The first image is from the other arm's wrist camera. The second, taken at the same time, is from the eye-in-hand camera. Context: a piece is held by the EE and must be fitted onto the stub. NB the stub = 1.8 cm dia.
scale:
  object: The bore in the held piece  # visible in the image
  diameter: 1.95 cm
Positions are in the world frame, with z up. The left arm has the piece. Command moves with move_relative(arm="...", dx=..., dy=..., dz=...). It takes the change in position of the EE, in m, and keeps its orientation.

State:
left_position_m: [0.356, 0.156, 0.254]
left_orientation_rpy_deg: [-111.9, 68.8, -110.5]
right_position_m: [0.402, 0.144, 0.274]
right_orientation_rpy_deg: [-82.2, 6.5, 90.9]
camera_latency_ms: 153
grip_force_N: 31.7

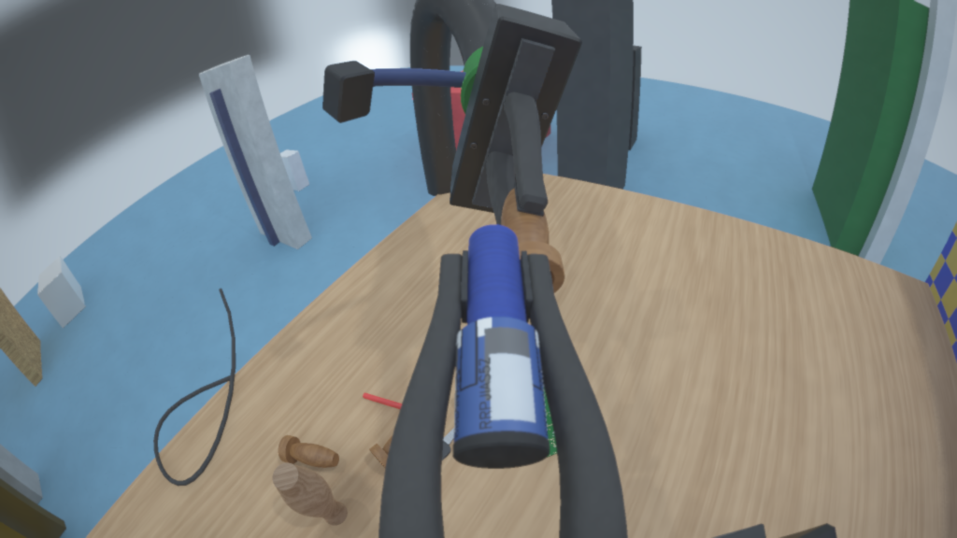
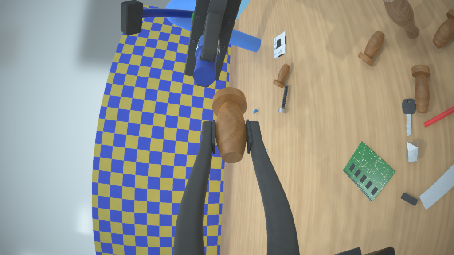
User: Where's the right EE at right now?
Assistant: [0.402, 0.144, 0.274]
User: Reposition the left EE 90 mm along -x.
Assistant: move_relative(arm="left", dx=-0.090, dy=0.000, dz=0.000)
